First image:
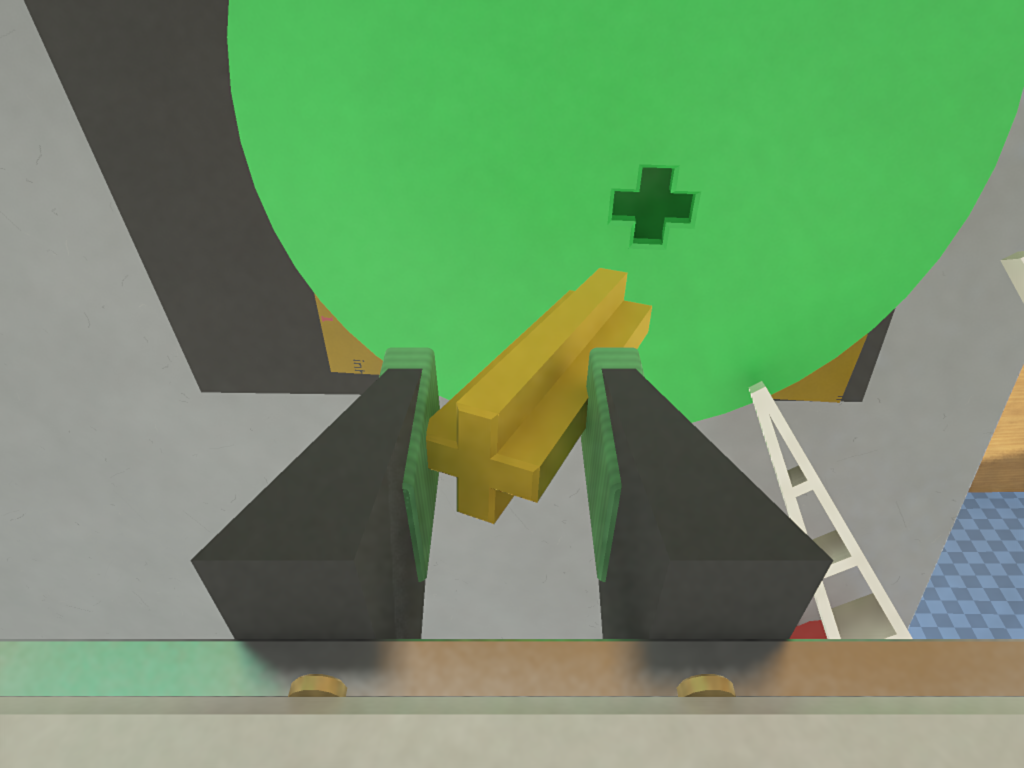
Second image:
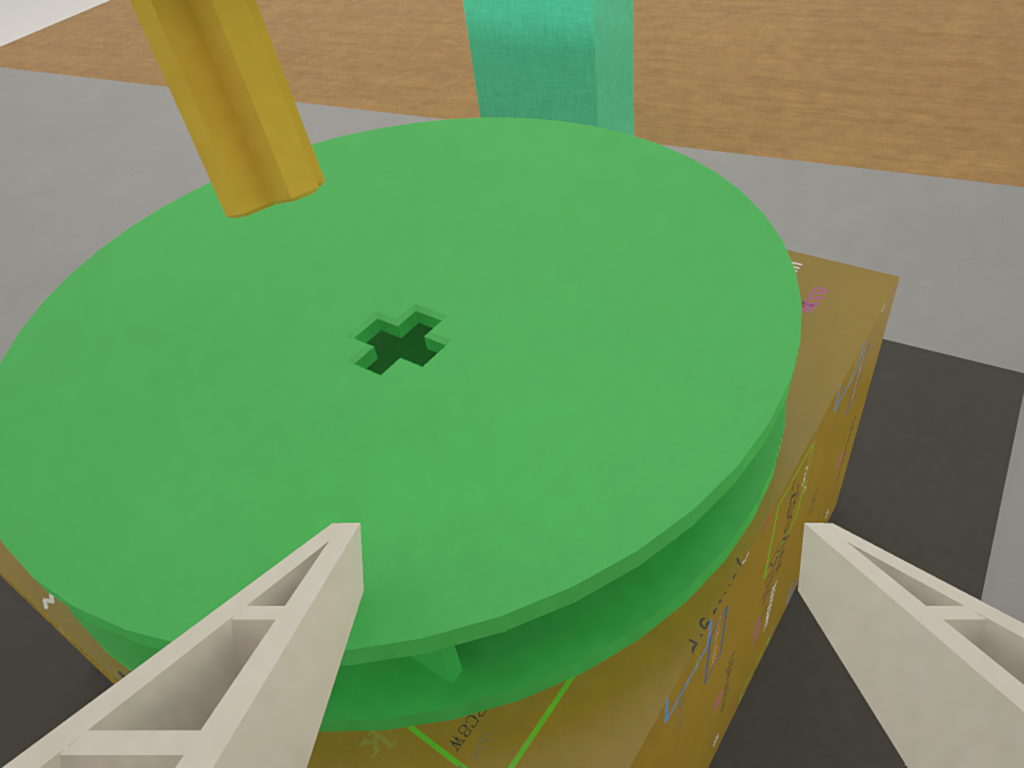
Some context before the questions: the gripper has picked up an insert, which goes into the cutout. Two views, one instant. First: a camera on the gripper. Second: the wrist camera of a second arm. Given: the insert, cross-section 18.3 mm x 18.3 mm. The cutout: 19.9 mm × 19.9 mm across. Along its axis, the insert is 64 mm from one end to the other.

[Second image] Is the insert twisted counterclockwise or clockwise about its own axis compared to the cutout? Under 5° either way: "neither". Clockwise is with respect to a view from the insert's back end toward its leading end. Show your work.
Across its leading end, its midline runs from (239, 217) to (314, 187)
Matched to the cutout, that would run from (239, 217) to (314, 187)
So it's rolled about 0°
Answer: neither
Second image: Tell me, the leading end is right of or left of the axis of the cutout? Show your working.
Leading end at (278, 201), cutout at (398, 338)
Gap along the axis ≈ 34.9 mm
Pushed straight in, it lands at (332, 347)
Its miss has a component of 65.7 px left
Scale that way ≈ 4.77 px/mm
Offset = 65.7 / 4.77 = 13.8 mm
Answer: Left
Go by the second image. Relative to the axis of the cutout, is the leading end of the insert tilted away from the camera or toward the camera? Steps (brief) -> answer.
If it were straight, the insert would be seen about 64° from end-on
It's seen about 85° from end-on
Its back end leans 85 - 64 = 21° away from the camera, so its leading end points toward the camera
Answer: Toward
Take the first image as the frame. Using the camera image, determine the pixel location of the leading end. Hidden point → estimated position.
(609, 309)
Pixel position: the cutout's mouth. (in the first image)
(653, 208)
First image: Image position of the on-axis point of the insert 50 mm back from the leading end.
(516, 418)
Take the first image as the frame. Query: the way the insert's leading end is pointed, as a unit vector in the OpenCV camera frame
[0.41, -0.43, 0.81]
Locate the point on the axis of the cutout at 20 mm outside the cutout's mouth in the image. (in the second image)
(375, 259)
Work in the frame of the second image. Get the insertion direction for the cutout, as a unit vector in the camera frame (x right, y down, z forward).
[0.12, 0.73, 0.68]
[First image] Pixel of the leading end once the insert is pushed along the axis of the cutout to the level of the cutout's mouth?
(606, 241)
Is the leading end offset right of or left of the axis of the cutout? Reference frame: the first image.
Left
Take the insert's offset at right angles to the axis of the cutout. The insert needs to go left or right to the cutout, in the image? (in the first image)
Right
